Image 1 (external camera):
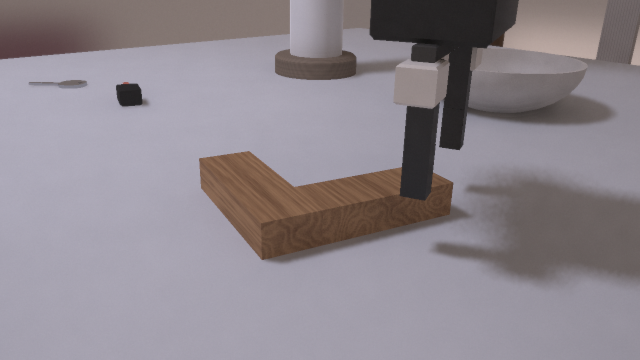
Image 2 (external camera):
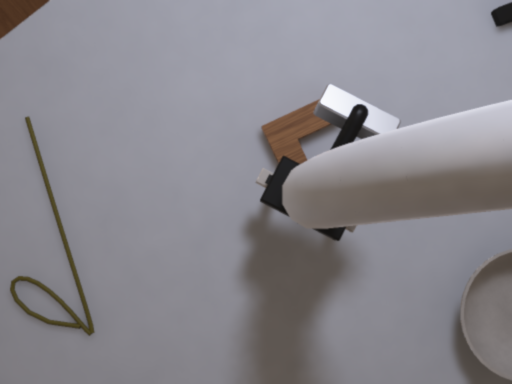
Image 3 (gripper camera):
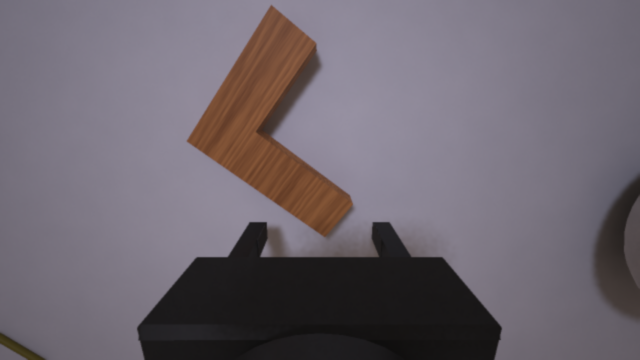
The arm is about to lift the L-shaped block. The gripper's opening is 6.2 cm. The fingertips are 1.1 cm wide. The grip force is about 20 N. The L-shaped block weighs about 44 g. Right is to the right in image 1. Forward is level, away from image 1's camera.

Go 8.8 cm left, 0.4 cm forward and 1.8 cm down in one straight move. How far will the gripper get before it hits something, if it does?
About 3.8 cm
